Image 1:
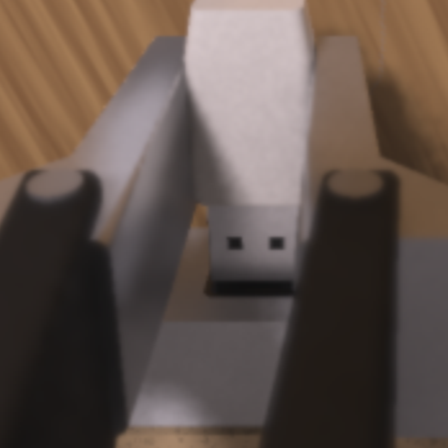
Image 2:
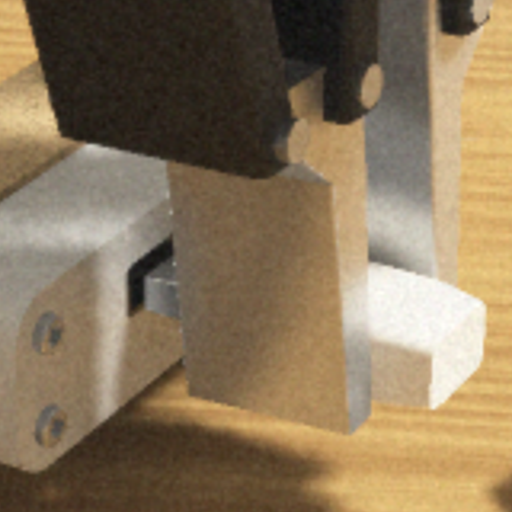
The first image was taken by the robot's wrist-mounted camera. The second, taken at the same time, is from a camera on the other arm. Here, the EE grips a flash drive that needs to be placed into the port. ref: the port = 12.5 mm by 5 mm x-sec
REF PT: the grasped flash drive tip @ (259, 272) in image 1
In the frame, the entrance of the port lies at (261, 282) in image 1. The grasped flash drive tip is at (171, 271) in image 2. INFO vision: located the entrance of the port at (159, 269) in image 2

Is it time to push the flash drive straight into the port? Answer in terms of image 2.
Yes. It's lined up and straight, so push it straight in.

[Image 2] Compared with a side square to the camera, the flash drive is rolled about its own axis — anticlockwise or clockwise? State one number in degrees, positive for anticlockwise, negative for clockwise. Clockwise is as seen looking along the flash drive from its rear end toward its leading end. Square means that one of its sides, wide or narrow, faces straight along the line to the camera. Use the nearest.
32.8
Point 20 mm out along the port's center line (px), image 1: (256, 141)
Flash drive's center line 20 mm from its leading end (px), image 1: (254, 130)
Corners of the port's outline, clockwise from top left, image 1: (215, 271), (309, 271), (308, 293), (210, 293)
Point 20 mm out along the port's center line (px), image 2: (311, 314)
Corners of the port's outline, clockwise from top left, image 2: (130, 272), (188, 228), (188, 266), (130, 311)
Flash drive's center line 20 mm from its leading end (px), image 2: (324, 316)
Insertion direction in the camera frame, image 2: [-0.90, -0.24, 0.36]
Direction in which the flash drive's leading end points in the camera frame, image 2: [-0.90, -0.25, 0.36]
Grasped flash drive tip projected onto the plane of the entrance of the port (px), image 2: (160, 268)
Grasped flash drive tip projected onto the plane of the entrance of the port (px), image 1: (259, 282)
